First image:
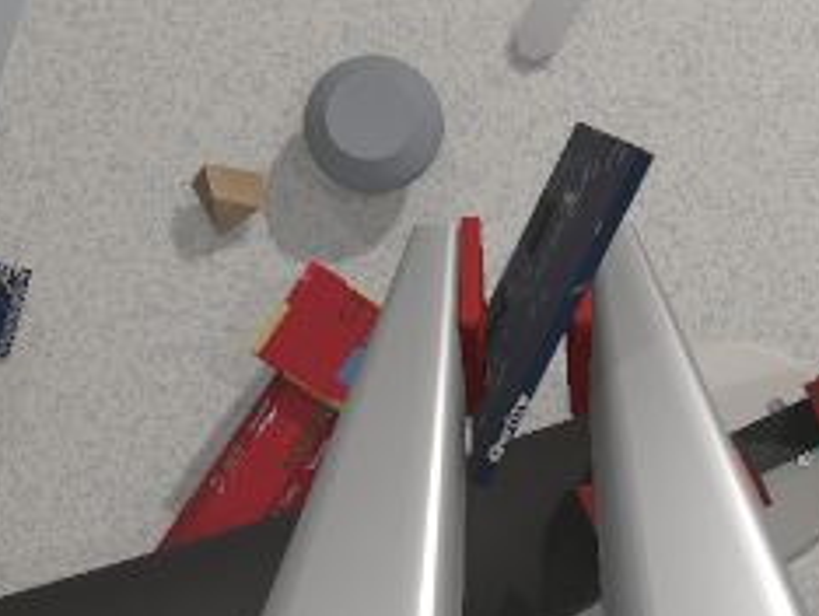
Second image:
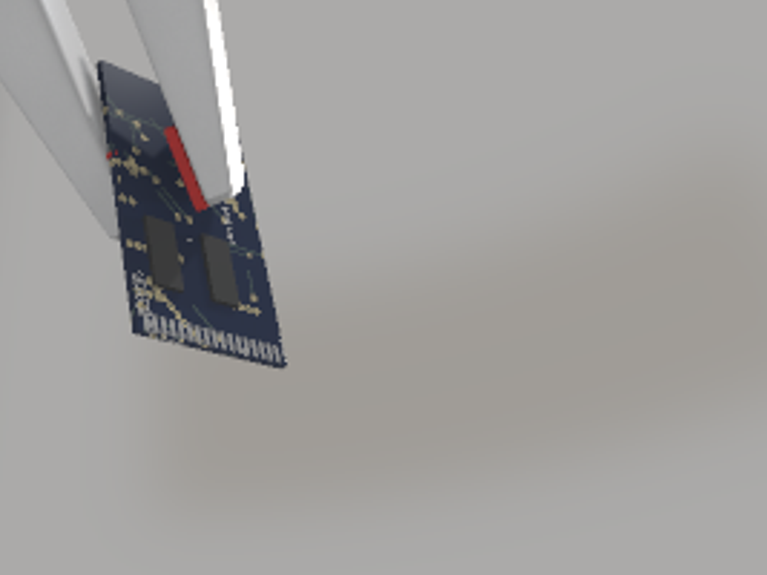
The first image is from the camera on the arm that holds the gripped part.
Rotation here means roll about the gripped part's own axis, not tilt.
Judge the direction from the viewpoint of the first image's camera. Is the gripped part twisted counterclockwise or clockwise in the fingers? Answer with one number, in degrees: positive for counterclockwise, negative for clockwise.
-28
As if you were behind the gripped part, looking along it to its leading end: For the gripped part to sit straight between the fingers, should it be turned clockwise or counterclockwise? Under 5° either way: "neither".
Counterclockwise
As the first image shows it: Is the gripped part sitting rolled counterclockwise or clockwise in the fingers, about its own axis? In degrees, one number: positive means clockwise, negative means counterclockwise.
28
